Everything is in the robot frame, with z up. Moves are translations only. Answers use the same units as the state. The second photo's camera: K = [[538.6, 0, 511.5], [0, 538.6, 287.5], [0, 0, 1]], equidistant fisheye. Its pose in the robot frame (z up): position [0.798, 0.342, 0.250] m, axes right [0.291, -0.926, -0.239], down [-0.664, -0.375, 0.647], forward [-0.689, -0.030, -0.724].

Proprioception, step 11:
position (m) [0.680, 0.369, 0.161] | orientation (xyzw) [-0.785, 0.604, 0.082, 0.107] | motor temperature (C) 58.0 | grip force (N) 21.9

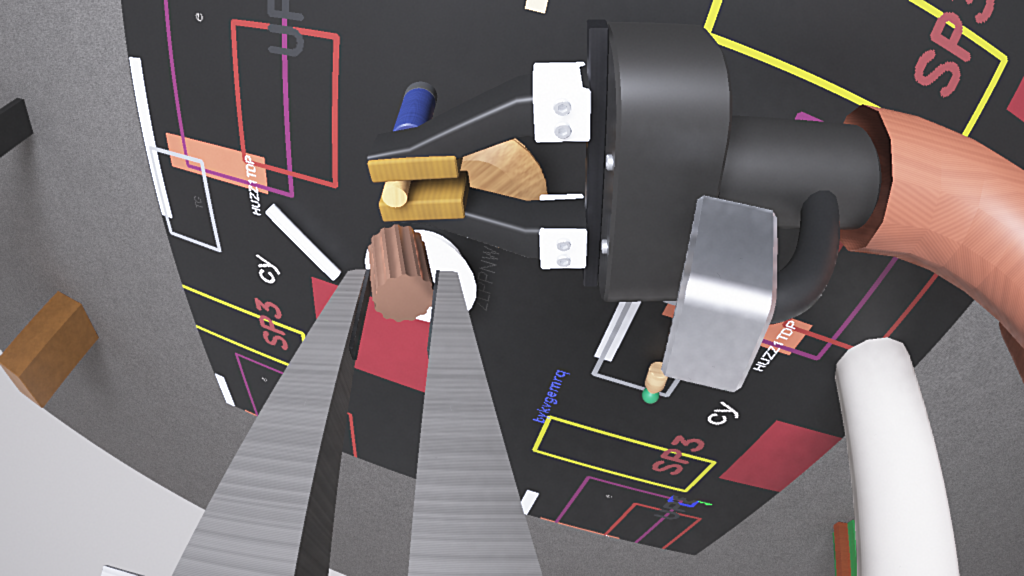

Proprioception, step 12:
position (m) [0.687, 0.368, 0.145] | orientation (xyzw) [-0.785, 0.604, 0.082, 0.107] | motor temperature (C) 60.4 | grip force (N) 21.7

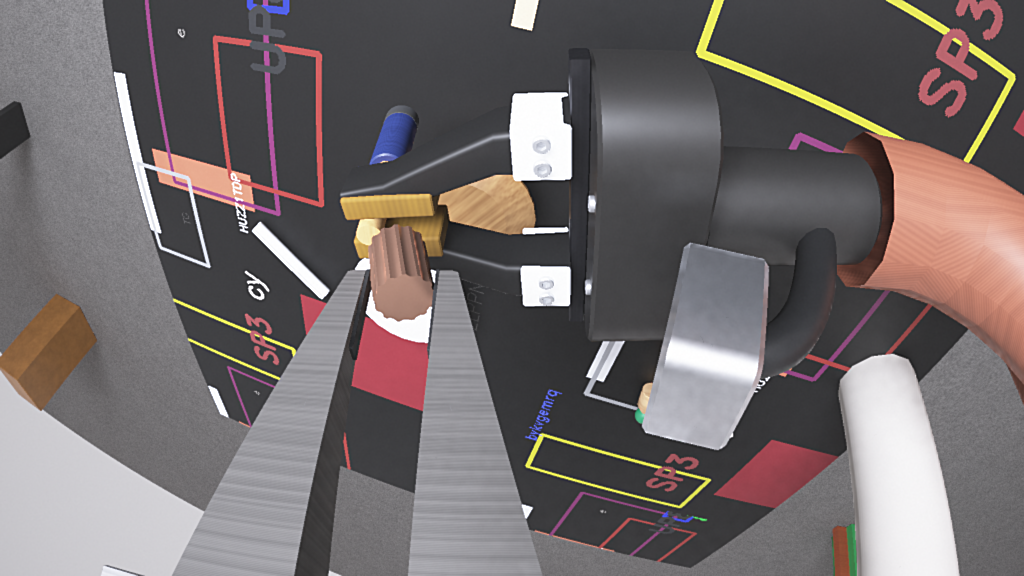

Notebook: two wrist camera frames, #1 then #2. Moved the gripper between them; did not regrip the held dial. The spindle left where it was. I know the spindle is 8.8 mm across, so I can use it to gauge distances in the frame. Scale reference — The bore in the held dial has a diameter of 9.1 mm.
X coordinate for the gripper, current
0.687 m
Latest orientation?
[-0.785, 0.604, 0.082, 0.107]
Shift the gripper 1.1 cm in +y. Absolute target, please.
[0.687, 0.379, 0.145]
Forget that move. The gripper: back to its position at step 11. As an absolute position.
[0.680, 0.369, 0.161]
